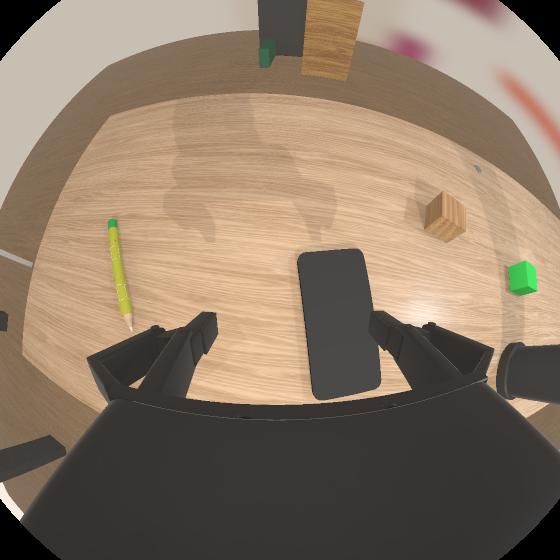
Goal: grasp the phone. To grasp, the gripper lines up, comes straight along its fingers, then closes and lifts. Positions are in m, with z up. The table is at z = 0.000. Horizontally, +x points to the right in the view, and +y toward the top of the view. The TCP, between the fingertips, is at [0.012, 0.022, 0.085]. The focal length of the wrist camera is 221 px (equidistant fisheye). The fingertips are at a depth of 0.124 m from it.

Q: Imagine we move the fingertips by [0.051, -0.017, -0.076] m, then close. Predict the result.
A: It's held firmly, and lifts cleanly.

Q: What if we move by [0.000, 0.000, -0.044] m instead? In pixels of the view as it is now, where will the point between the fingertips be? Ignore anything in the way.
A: [290, 325]

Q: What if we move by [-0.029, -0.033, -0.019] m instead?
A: [248, 374]
